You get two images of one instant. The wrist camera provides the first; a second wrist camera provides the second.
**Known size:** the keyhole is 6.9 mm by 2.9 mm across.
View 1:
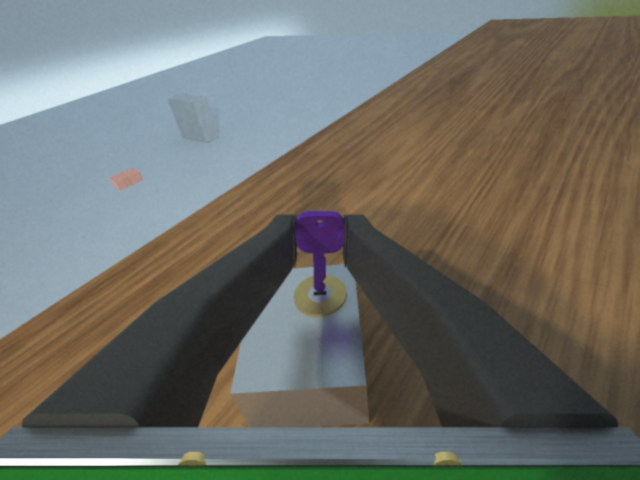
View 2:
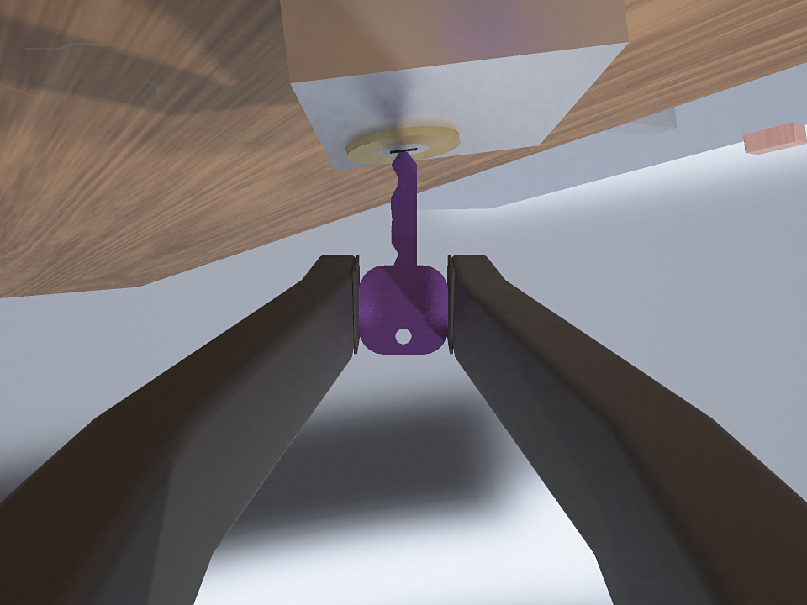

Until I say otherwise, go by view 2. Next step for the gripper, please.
Tilt the gripped key's tail end 7 deg right, pivoting on its tip. Move the gripped key 0.17 cm towards the camera. Then slide it straight in.
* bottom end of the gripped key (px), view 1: (319, 290)
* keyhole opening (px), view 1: (319, 293)
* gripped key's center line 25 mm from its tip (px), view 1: (319, 255)
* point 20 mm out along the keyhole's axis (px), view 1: (315, 265)
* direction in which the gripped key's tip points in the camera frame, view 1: [0.00, 0.77, 0.64]
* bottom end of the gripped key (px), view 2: (403, 153)
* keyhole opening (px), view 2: (403, 150)
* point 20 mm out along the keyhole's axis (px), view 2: (413, 230)
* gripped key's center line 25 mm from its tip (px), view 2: (403, 252)
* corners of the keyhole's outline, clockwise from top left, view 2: (389, 150), (417, 147), (417, 150), (390, 153)
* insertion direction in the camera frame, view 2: [-0.12, -0.99, 0.00]
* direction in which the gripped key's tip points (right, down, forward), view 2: [0.00, -1.00, 0.01]
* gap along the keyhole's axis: 0.03 cm
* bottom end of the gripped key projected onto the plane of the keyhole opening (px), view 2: (403, 152)
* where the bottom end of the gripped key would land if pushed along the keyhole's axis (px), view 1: (320, 290)
